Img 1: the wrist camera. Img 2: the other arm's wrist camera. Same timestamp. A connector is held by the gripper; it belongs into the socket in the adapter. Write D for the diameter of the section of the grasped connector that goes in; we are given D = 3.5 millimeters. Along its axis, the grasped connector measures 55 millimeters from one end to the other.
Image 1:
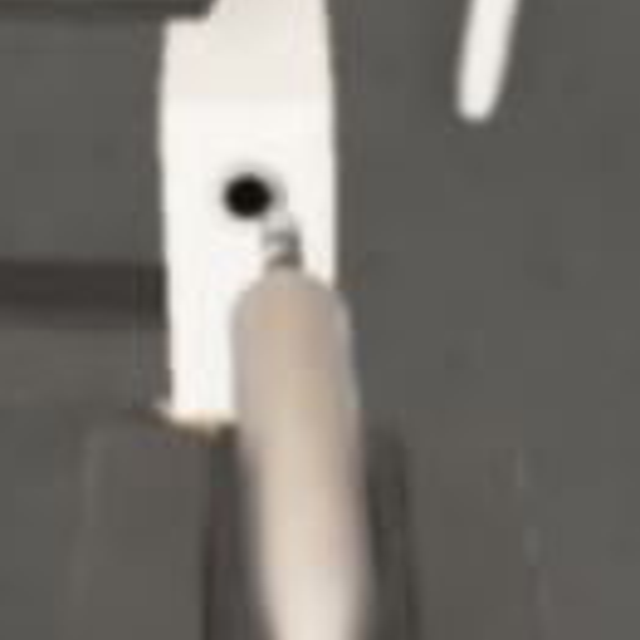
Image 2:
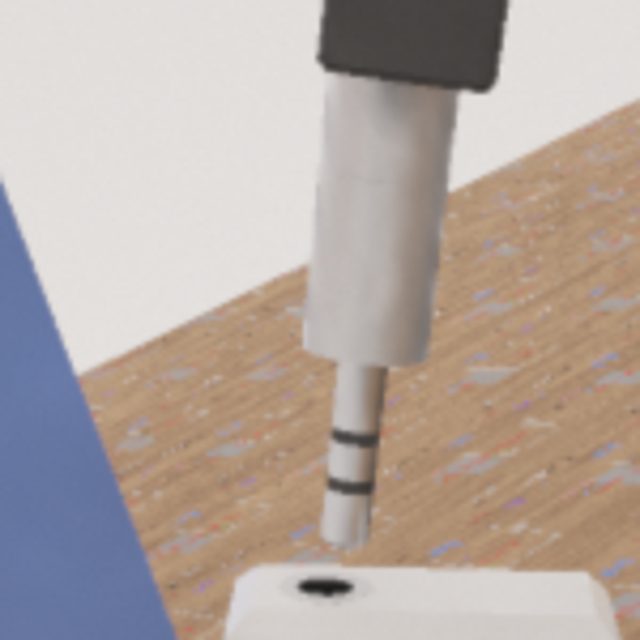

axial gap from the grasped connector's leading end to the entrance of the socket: 2 mm
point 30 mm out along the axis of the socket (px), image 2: (332, 151)
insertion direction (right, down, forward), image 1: [0.01, -0.54, 0.84]

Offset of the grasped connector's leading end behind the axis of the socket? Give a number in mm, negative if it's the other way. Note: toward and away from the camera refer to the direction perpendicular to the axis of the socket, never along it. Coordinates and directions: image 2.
3

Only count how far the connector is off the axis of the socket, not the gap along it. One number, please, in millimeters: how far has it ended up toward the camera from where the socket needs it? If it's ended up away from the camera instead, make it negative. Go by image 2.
-3 mm

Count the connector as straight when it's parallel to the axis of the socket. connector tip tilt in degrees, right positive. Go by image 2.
-4.9

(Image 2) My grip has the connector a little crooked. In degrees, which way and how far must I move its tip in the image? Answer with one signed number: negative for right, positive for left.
-4.9°
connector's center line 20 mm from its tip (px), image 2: (374, 263)
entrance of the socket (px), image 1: (247, 197)
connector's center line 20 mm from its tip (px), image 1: (290, 365)
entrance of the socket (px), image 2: (325, 587)

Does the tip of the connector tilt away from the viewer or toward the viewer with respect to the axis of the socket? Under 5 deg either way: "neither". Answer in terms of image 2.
neither
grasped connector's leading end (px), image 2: (344, 544)
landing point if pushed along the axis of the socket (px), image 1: (278, 210)
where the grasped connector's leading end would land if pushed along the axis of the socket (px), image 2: (343, 576)
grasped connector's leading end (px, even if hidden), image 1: (279, 224)
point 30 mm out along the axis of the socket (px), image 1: (247, 383)
